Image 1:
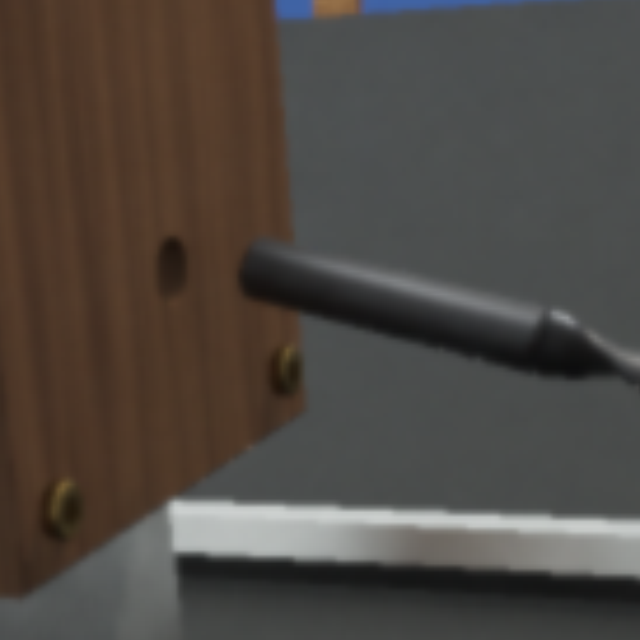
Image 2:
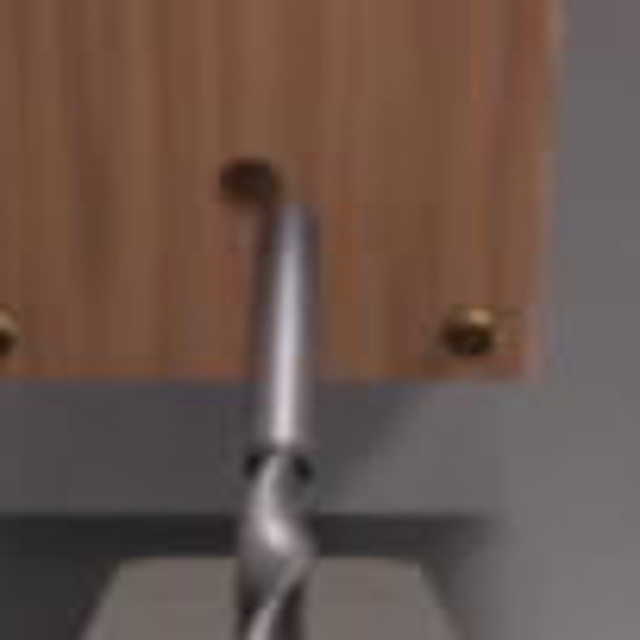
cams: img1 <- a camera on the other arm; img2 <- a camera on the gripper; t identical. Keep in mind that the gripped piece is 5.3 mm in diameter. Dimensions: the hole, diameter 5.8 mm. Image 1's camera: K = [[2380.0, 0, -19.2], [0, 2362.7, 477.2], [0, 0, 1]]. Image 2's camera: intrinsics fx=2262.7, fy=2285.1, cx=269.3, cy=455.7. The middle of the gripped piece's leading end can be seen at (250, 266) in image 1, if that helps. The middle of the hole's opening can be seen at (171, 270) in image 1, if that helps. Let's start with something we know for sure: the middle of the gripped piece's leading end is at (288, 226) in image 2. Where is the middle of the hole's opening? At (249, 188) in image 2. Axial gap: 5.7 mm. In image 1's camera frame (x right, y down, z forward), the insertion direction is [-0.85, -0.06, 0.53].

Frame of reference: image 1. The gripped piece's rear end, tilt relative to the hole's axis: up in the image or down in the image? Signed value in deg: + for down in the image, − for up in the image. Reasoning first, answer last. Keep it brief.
Leading end at (250, 266)
30 mm back along its center line: (597, 357)
If it were straight, that would be at (608, 270)
The difference has a component of 87.3 px down in the image
At about 13.02 px/mm, that's 87.3 / 13.02 = 6.7 mm
Its rear end leans asin(6.7 / 30) = 13° that way, so its leading end points up in the image
Final answer: 13

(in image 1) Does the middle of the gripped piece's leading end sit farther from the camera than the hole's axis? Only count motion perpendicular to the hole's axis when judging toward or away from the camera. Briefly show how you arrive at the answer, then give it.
Image 1: leading end at (250, 266), hole at (171, 270)
Image 2: leading end at (288, 226), hole at (249, 188)
Let g be the gap along the axis, d the offset away from image 1's camera, and s the offset downward in image 1
s ≈ -0.4 mm
In image 1 it looks 6.5 mm out along the axis: 0.89 g + 0.46 d = 6.5
In image 2 it looks 3.2 mm across the axis (right is positive): 0.98 d - 0.21 s = 3.2
Solving: g = 5.7 mm, d = 3.2 mm
Final answer: yes

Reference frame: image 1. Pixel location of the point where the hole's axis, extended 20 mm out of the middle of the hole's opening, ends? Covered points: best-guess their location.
(398, 273)

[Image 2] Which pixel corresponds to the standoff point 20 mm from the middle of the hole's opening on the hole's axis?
(247, 319)

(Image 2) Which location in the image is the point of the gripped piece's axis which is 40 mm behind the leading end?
(272, 624)

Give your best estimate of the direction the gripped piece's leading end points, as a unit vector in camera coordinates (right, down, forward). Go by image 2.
[0.03, -0.75, 0.66]

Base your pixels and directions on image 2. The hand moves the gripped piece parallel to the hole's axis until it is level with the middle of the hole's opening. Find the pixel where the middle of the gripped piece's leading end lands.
(288, 192)

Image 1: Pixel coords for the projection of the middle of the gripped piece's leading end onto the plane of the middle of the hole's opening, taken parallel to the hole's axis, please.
(189, 265)

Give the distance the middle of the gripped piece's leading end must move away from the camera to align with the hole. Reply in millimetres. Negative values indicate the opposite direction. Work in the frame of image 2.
-0.3
